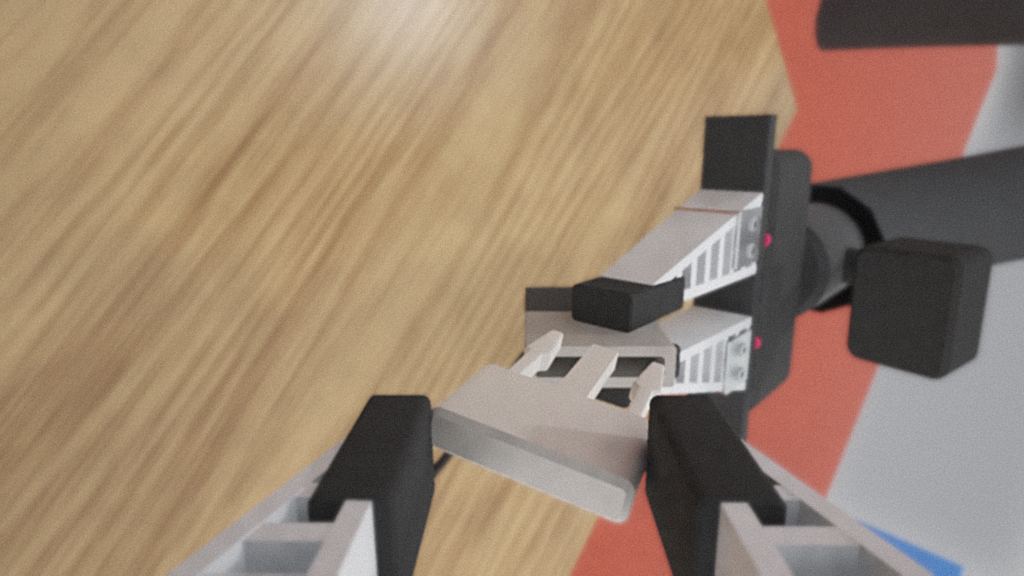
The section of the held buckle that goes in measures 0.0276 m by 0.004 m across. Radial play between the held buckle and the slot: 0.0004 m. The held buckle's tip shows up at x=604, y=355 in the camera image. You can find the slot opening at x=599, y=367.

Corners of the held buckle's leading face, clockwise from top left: x=551, y=329, x=665, y=365, x=660, y=383, x=547, y=346
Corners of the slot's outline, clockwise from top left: x=534, y=356, x=665, y=356, x=664, y=377, x=534, y=377
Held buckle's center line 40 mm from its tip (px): x=538, y=443
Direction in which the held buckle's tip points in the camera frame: [0.39, -0.23, 0.89]
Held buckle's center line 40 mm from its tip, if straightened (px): x=638, y=452
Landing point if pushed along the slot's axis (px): x=601, y=347
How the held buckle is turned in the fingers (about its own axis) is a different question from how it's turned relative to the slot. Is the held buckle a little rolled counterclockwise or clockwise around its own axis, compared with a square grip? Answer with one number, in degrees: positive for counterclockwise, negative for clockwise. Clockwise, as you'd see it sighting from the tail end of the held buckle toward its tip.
-11
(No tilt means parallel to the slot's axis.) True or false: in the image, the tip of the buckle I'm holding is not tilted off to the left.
True
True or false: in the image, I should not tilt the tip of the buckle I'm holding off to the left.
False
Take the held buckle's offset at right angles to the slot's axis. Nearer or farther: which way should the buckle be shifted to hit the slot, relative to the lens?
Farther
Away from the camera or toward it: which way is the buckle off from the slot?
toward
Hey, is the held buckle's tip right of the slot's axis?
Yes
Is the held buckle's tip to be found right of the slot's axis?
Yes
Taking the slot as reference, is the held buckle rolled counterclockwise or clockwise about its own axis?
Clockwise
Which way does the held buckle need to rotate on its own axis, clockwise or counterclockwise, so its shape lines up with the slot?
Counterclockwise
